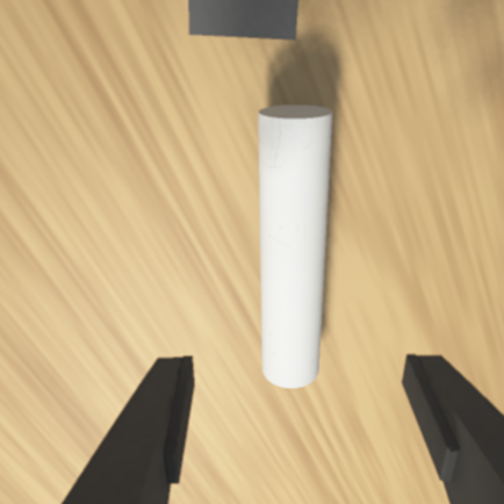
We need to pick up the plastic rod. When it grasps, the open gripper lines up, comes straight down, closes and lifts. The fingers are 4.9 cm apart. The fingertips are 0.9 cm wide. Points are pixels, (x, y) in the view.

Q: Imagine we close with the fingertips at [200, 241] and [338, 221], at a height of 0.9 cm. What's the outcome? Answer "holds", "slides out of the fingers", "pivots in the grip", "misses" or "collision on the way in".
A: holds
